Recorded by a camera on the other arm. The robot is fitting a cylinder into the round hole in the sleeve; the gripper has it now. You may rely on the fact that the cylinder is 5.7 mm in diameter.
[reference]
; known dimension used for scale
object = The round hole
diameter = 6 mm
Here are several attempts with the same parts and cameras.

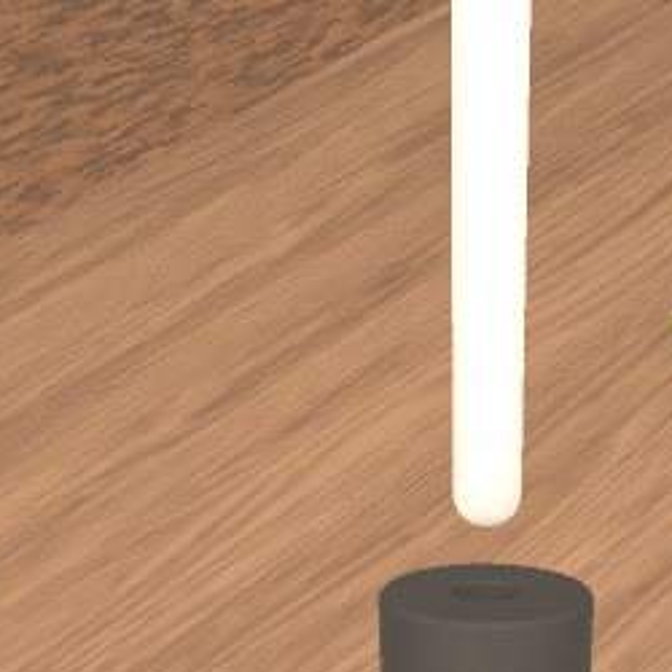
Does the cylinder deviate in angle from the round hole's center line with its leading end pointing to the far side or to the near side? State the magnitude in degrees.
0°
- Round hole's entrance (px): (486, 590)

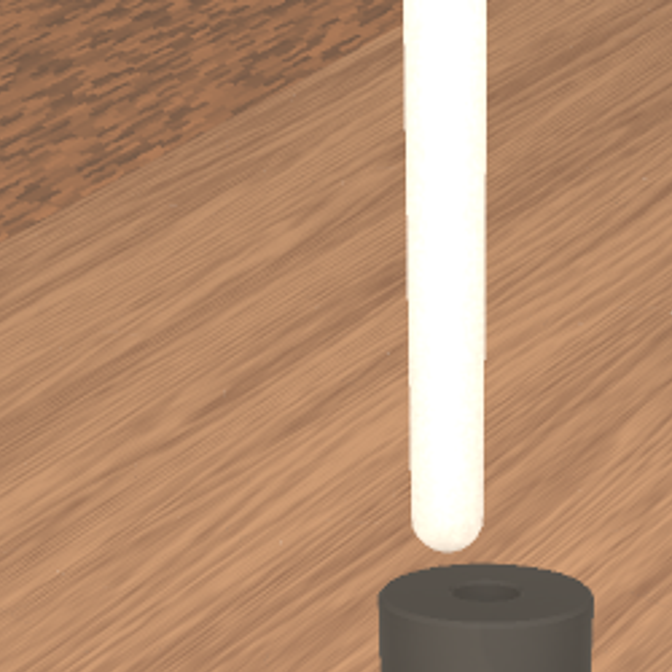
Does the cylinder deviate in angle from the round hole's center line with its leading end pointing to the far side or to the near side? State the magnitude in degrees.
0°
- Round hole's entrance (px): (486, 590)

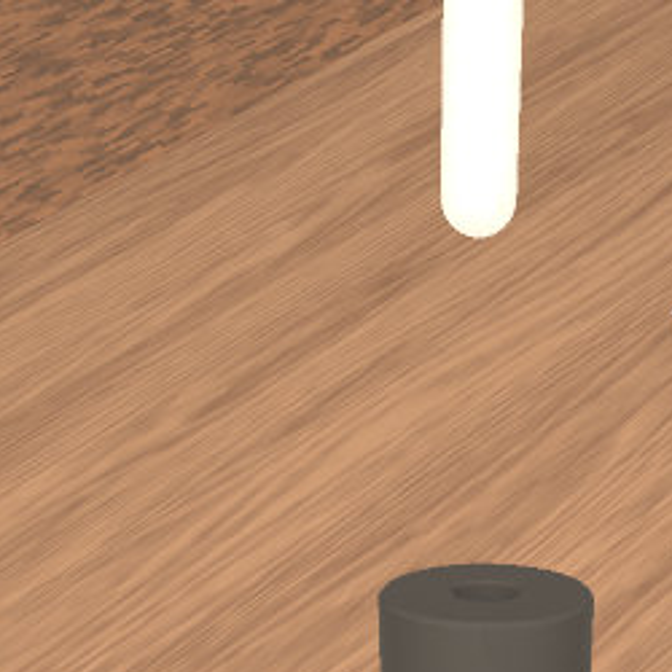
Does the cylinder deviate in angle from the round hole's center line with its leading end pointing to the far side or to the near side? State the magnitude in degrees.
2° to the near side
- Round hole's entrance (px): (486, 590)

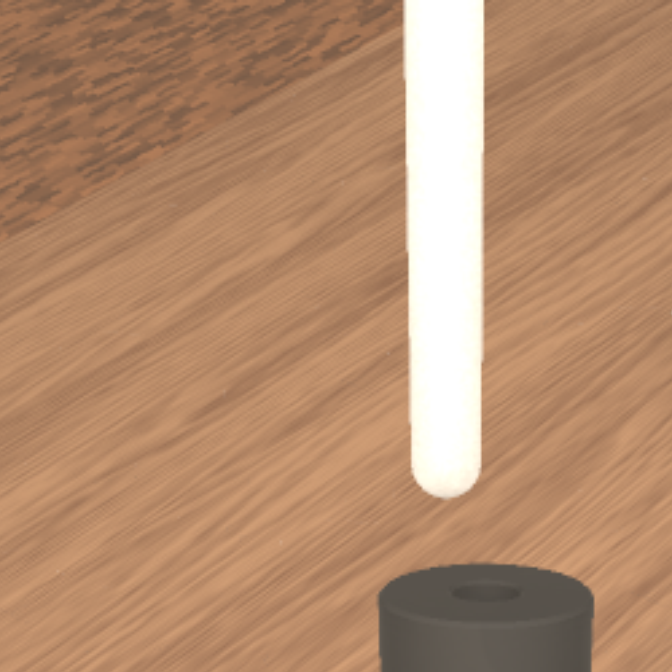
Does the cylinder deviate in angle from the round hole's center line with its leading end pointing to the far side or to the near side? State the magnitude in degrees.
0°
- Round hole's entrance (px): (486, 590)

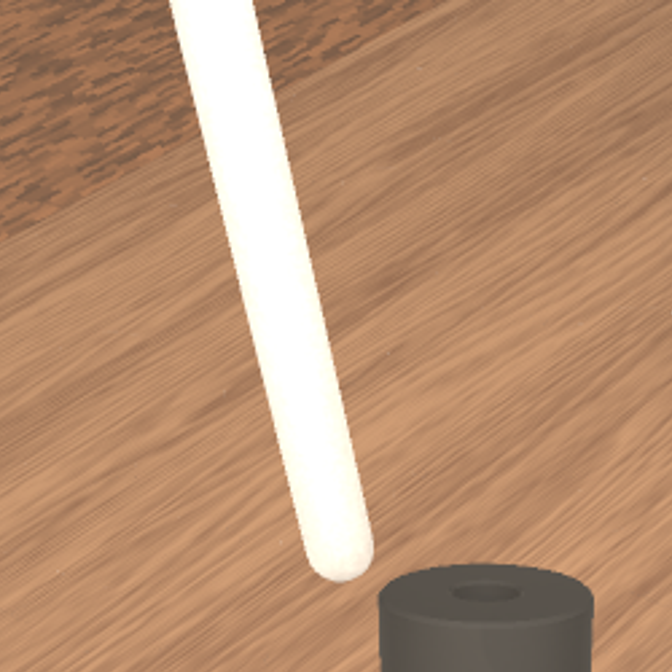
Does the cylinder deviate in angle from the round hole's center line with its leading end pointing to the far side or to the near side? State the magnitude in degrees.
0°
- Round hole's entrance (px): (486, 590)

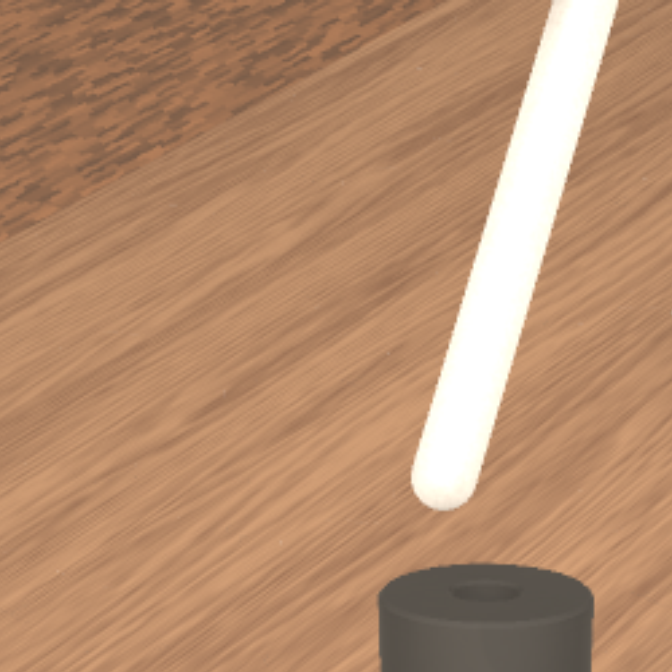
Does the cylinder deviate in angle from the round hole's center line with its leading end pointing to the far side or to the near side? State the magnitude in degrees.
25° to the near side
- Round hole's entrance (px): (486, 590)

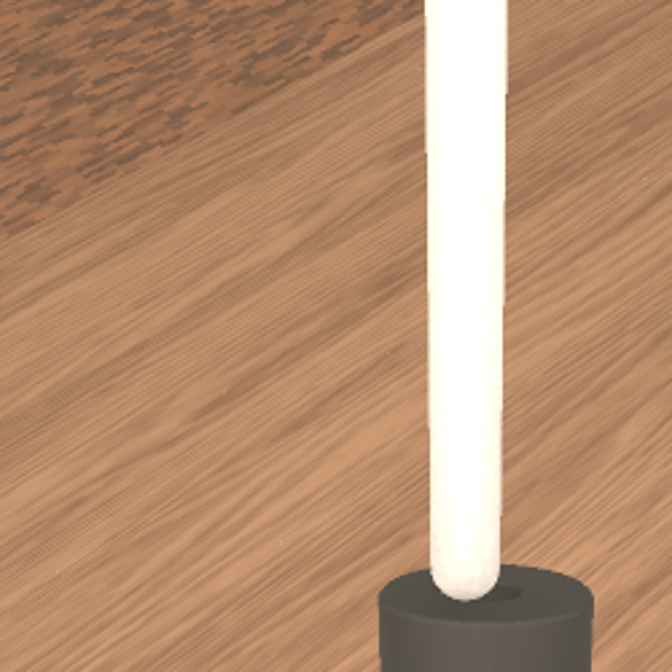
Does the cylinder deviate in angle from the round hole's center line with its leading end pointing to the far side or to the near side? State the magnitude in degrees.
0°
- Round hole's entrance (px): (486, 590)

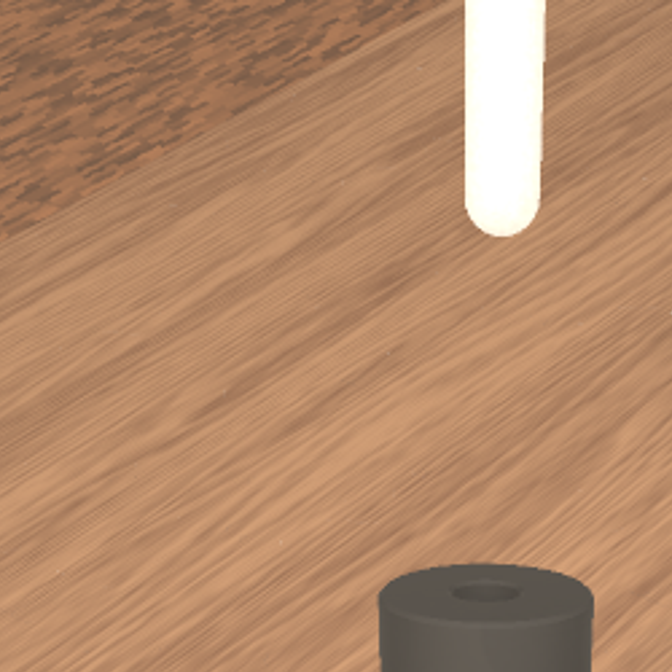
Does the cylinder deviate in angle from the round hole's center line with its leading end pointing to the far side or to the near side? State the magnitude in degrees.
0°
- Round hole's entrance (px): (486, 590)
